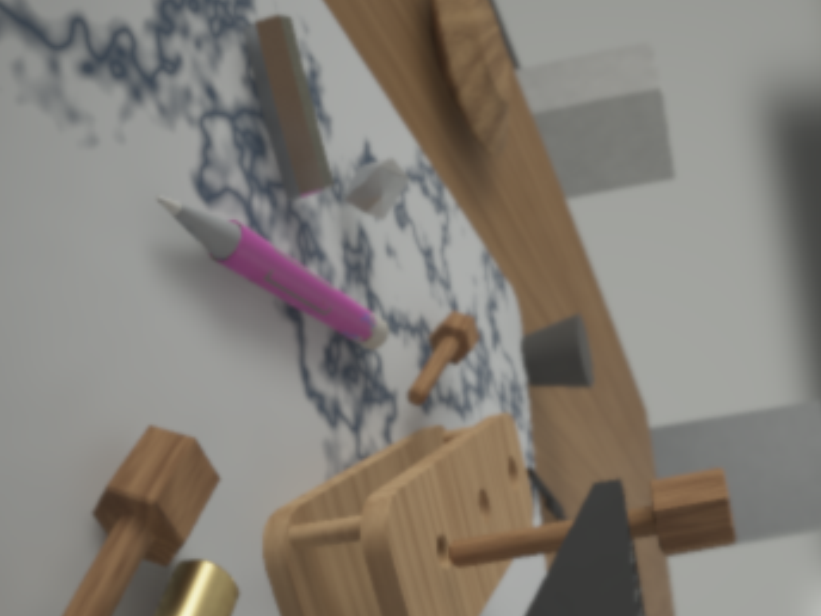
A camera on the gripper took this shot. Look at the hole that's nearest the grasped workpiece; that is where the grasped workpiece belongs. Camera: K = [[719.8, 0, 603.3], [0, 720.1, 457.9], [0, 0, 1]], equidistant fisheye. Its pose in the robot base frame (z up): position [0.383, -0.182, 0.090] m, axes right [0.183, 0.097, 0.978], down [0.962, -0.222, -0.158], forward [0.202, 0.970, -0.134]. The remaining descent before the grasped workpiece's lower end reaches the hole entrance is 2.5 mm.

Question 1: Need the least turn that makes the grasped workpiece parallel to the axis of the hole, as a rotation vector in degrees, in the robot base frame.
[0, 2, 0]
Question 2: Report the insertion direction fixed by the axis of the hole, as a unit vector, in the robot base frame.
[0.00, 0.00, -1.00]
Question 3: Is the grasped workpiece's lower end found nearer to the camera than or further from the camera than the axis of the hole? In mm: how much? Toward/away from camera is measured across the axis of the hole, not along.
nearer, 1.4 mm
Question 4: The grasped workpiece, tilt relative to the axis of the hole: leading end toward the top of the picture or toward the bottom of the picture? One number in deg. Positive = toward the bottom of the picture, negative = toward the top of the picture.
2
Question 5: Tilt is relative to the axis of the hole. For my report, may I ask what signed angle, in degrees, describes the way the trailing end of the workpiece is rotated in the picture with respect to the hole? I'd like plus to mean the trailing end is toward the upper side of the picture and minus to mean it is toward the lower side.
+2°
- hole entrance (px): (443, 551)
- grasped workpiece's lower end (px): (452, 554)
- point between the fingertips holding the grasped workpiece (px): (615, 518)
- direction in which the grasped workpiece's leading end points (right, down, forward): [-0.97, 0.19, 0.15]
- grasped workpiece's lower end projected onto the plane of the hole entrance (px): (441, 556)
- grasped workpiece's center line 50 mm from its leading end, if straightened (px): (677, 522)
